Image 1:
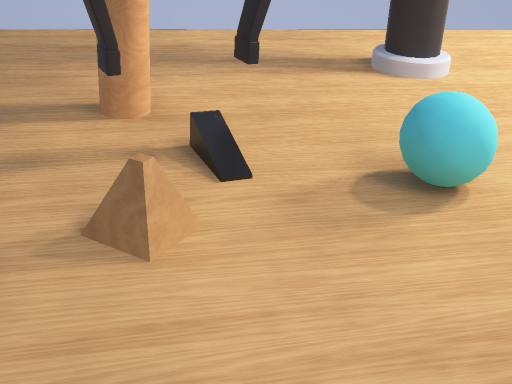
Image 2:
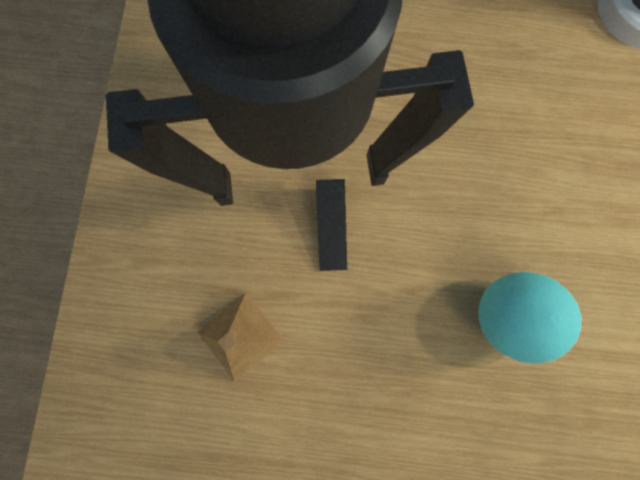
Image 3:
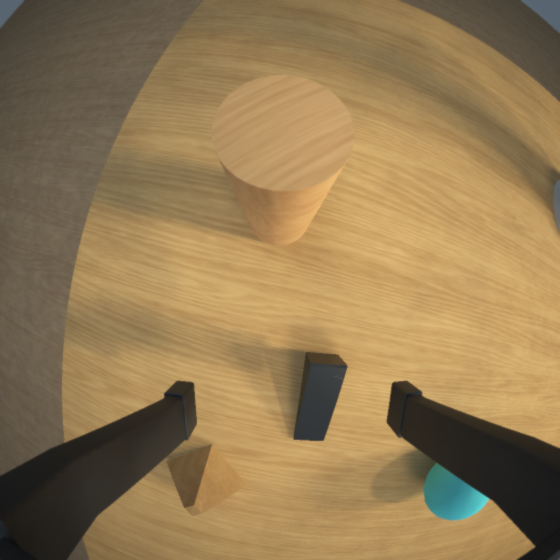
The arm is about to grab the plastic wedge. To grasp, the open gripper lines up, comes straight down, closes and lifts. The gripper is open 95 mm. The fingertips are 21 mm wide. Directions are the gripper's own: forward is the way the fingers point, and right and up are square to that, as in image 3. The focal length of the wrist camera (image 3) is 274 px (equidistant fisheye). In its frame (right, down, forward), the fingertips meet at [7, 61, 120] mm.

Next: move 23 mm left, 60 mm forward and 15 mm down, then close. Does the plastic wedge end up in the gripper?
No

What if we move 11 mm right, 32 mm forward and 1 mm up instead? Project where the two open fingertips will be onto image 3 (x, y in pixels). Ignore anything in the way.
[227, 382] and [385, 380]

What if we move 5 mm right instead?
[205, 405] and [397, 402]

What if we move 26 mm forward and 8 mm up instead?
[207, 371] and [373, 372]

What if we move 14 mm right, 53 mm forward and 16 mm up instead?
[237, 349] and [379, 348]

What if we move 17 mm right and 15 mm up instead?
[229, 378] and [421, 372]

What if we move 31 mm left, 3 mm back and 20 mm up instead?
[132, 360] and [332, 370]
